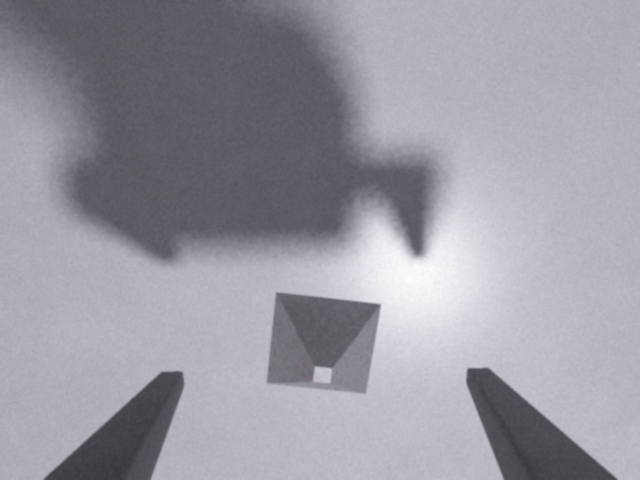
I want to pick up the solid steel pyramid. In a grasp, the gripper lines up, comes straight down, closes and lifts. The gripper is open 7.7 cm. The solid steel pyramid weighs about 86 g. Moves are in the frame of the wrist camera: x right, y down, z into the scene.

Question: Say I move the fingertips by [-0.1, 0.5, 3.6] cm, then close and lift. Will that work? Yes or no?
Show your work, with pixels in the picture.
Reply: Open fingertips: [208, 366] and [435, 363]
Their height above the table: 1.4 cm
Way in: clear.
The fingers overlap it by 0.6 cm from their tips.
They meet a corner or a slope.
That's too steep for friction to hold.
Answer: No

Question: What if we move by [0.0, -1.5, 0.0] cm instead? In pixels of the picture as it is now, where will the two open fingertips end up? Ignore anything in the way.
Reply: [182, 324] and [465, 320]

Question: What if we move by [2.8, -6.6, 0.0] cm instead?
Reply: [287, 135] and [570, 132]

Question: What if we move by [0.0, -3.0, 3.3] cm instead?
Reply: [209, 264] and [439, 261]

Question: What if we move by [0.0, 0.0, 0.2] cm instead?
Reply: [185, 376] and [464, 373]

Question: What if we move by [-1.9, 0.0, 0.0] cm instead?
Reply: [114, 378] and [396, 375]

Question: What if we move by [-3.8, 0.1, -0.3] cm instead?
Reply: [40, 383] and [328, 380]
